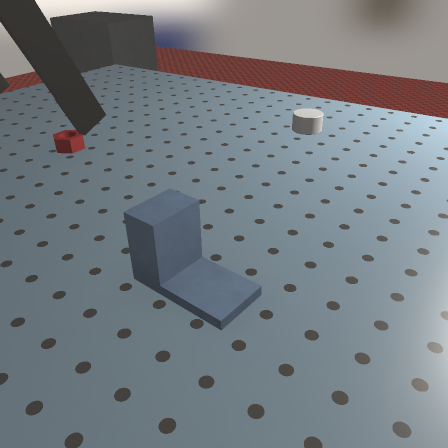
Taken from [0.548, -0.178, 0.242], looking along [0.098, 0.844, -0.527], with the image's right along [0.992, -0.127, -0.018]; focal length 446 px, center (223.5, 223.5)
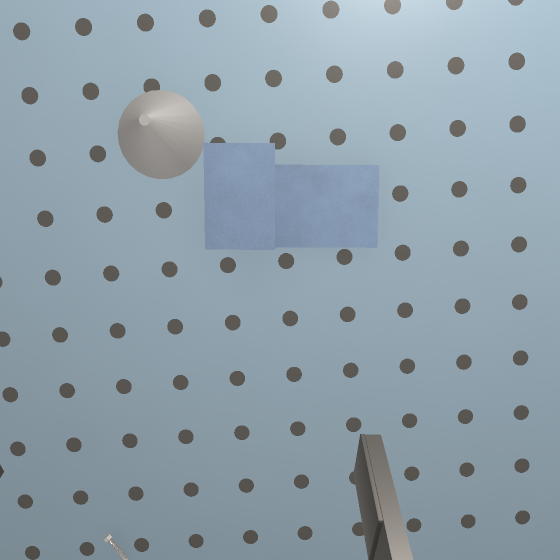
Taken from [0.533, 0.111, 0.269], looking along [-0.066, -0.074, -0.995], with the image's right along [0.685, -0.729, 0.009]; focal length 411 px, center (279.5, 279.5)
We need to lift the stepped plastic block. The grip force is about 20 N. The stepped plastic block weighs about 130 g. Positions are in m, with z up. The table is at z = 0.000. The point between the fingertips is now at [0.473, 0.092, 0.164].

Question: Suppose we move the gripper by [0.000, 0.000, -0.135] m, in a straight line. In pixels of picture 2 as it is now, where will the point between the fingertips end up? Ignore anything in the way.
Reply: [231, 335]

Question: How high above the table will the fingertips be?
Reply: 0.030 m

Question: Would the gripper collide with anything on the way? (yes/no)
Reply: no

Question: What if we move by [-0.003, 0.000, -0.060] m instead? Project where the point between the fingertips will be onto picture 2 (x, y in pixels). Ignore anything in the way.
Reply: [206, 382]

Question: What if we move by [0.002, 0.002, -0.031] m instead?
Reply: [196, 398]
